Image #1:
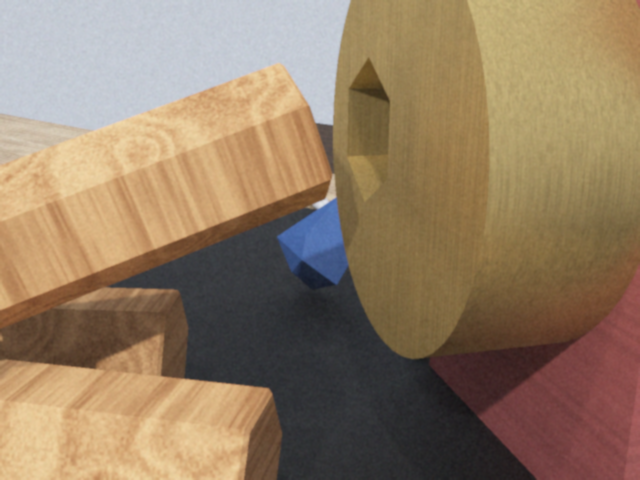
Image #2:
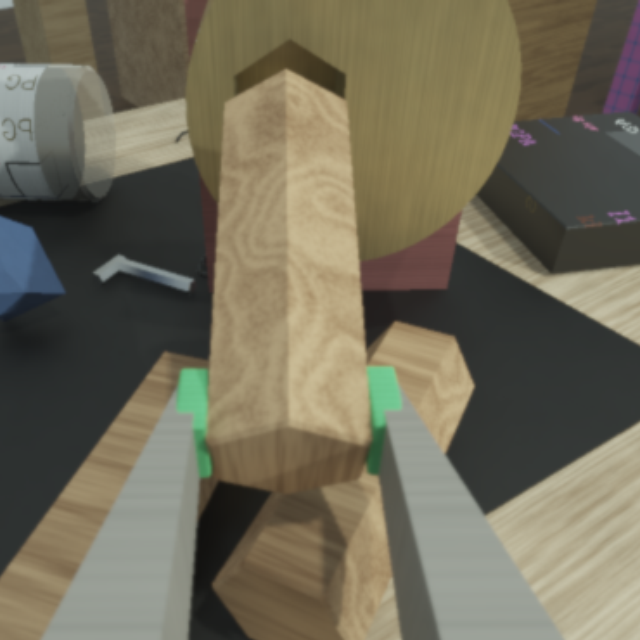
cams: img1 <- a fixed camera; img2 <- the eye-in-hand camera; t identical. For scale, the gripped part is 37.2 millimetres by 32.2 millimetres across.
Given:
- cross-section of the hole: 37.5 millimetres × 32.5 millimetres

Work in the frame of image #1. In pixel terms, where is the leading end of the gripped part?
(306, 132)
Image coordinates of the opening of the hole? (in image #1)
(366, 131)
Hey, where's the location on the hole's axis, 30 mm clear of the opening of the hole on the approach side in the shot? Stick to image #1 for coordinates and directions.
(252, 134)
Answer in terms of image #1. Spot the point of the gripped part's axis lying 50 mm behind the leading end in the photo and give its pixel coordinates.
(119, 203)
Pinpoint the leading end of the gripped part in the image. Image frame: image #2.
(285, 129)
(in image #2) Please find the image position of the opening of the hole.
(289, 110)
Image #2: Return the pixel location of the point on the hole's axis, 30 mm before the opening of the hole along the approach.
(292, 149)
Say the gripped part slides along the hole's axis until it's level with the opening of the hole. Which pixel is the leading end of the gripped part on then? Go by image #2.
(283, 110)
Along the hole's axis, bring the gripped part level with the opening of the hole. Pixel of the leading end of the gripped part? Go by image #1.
(364, 130)
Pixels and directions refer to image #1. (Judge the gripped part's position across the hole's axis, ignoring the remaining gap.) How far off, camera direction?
1.5 mm too far from the camera.
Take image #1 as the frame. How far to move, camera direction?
1.5 mm toward the camera.
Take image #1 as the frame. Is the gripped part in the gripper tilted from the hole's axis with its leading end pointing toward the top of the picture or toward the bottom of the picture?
up
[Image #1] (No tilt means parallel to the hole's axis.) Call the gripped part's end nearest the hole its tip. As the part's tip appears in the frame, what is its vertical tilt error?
Tip tilted up
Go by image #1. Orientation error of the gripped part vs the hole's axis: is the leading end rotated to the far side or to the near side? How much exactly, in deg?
near side, 3.9 degrees
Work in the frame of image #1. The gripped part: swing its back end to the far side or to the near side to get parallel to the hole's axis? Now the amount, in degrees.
near side, 3.9 degrees
